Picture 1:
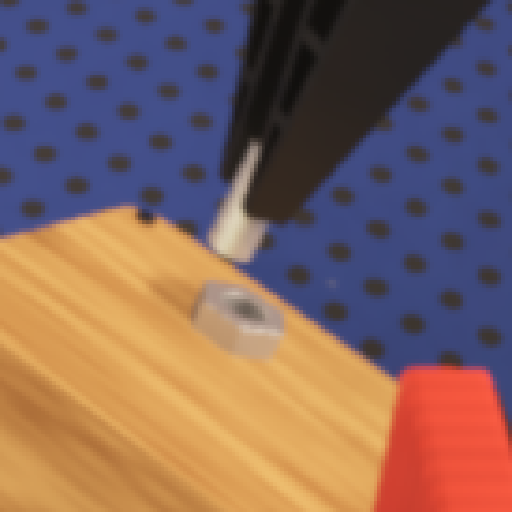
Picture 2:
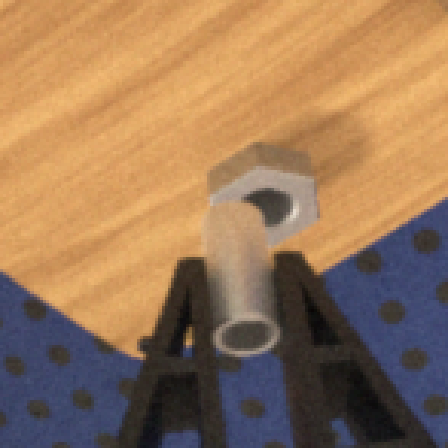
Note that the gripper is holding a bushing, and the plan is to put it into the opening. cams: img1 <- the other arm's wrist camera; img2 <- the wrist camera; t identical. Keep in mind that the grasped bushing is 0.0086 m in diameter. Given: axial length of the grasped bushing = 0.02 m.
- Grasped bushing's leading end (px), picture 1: [229, 247]
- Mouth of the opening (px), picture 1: [244, 305]
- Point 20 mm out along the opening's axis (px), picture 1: [289, 216]
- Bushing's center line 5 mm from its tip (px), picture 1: [240, 224]
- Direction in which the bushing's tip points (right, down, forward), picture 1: [-0.34, 0.74, 0.58]
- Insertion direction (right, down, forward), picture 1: [-0.34, 0.74, 0.58]
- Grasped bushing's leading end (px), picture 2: [231, 222]
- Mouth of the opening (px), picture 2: [265, 210]
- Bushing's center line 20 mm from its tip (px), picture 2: [246, 334]
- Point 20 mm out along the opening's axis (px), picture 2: [282, 306]
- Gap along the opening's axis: 14 mm
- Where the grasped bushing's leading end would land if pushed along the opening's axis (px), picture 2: [223, 155]
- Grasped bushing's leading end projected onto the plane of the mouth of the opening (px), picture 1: [198, 312]
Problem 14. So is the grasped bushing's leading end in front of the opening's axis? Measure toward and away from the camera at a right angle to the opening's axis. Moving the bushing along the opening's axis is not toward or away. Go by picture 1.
Yes
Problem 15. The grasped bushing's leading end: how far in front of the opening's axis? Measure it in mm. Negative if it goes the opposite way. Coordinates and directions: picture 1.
12
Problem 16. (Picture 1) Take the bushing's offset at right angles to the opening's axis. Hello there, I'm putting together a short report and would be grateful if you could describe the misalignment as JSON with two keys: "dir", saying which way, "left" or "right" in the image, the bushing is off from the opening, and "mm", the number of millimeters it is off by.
{"dir": "left", "mm": 7}
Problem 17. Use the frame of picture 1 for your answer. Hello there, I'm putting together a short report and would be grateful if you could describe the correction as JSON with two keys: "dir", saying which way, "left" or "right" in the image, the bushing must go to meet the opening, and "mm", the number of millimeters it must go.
{"dir": "right", "mm": 7}
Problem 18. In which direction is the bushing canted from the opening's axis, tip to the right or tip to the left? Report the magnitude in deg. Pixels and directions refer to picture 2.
0°
